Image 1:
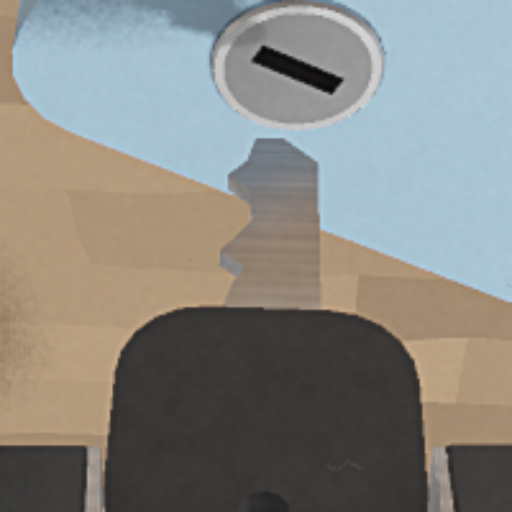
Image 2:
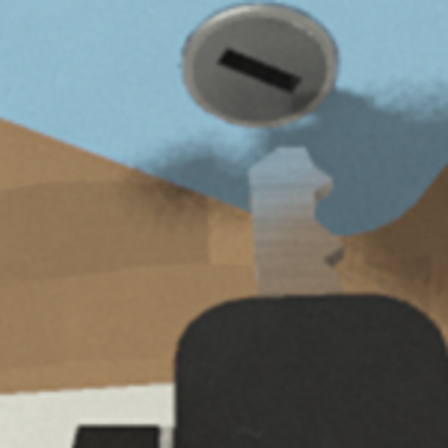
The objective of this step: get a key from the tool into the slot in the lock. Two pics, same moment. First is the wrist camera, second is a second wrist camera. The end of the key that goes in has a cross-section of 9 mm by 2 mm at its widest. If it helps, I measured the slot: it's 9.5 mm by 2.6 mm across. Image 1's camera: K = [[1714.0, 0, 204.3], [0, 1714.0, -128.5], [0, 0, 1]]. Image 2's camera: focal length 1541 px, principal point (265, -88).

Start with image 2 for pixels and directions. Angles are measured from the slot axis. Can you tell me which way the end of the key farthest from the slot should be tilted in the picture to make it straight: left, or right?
Left
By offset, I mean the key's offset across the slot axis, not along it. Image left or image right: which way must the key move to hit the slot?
Image left
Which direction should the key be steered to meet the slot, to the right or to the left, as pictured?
It should be steered to the left.
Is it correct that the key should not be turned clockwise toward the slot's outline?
No
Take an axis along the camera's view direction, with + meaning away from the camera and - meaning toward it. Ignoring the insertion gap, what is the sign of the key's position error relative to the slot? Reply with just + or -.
+
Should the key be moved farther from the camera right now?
No
